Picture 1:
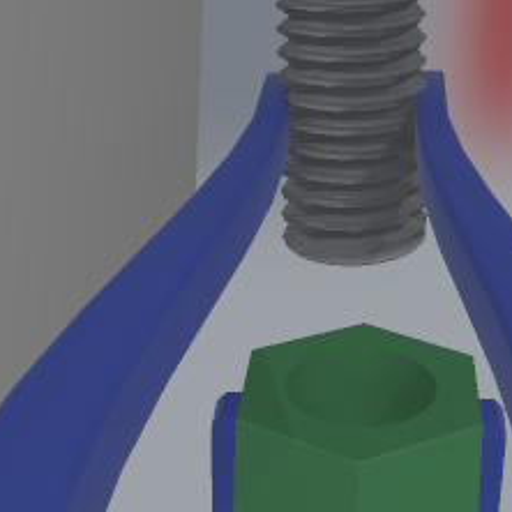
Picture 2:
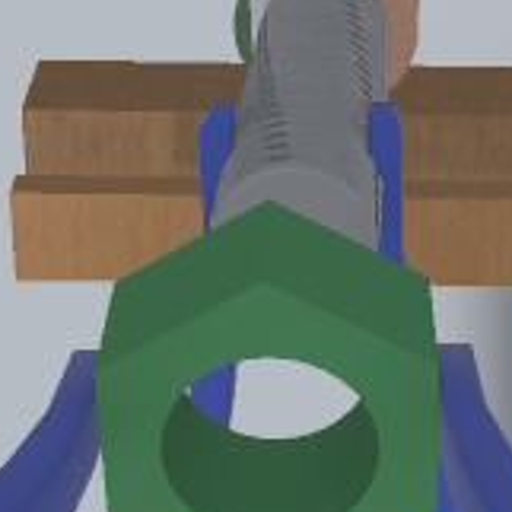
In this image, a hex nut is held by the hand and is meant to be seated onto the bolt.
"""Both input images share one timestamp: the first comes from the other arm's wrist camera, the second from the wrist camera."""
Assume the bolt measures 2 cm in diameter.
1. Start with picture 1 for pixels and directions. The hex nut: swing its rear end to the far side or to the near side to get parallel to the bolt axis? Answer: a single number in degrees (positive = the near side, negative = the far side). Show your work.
Leading end at (361, 385)
10 mm back along its center line: (358, 451)
If it were straight, that would be at (362, 452)
The difference has a component of 0.4 px to the far side
At about 4.09 px/mm, that's 0.4 / 4.09 = 0.1 mm
Its rear end leans asin(0.1 / 10) = 1° that way, so its leading end points to the near side
So: 1
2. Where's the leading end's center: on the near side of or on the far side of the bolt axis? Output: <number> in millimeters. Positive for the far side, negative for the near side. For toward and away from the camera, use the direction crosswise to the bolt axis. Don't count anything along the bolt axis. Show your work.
Picture 1: leading end at (361, 385), bolt at (355, 238)
Picture 2: leading end at (274, 356), bolt at (293, 243)
Let g be the gap along the axis, d the offset away from picture 1's camera, and s the offset to the right in picture 1
s ≈ 0.5 mm
In picture 1 it looks 19.6 mm out along the axis: 0.92 g - 0.38 d = 19.6
In picture 2 it looks 11.9 mm out along the axis: 0.48 g - 0.87 d + 0.11 s = 11.9
Solving: g = 20.3 mm, d = -2.4 mm
So: -2.4
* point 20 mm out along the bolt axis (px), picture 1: (358, 375)
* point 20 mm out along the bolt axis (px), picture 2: (279, 336)
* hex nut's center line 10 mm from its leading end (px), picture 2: (272, 409)
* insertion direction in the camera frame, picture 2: [0.04, -0.46, 0.89]
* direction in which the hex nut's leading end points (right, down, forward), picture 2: [-0.01, -0.45, 0.89]
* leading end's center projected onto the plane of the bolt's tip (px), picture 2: (289, 261)
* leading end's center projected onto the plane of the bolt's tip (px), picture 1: (359, 245)
